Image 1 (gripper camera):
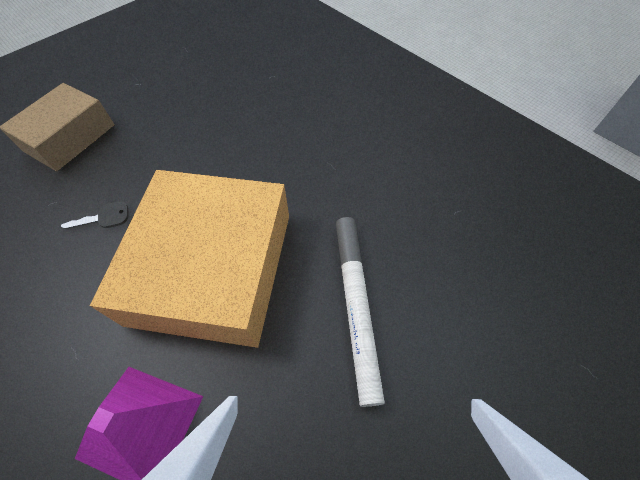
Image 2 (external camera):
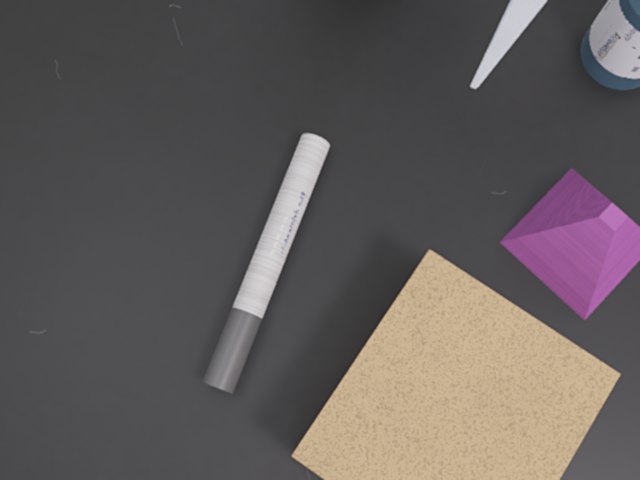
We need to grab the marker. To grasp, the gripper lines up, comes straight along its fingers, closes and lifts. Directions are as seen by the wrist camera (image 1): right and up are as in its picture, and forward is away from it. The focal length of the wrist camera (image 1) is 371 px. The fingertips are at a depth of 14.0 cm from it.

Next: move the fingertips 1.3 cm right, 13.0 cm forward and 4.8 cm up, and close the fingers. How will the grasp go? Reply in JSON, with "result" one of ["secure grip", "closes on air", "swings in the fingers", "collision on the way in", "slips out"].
{"result": "closes on air"}

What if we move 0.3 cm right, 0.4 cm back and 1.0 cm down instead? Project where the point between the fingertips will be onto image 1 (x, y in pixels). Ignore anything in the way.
[363, 436]

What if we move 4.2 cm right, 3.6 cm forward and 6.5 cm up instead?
[436, 235]

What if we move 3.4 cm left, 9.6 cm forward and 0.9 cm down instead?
[285, 352]

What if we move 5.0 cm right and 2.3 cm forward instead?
[463, 382]

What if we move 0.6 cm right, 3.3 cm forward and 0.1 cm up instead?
[360, 371]
